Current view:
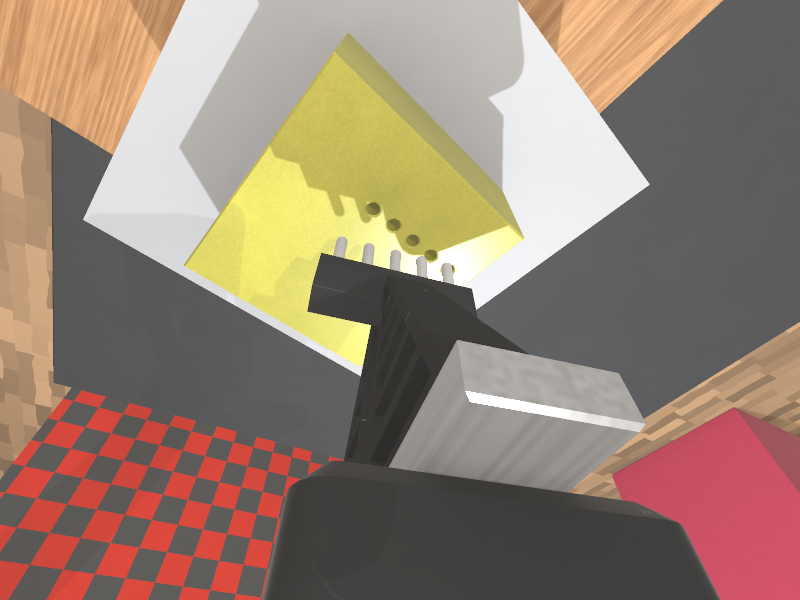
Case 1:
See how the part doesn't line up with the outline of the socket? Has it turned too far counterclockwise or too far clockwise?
counterclockwise
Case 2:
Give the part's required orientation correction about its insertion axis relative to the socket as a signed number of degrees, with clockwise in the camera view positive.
27°
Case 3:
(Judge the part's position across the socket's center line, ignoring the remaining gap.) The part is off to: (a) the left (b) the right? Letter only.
a
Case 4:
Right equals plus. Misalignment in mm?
-5.2 mm
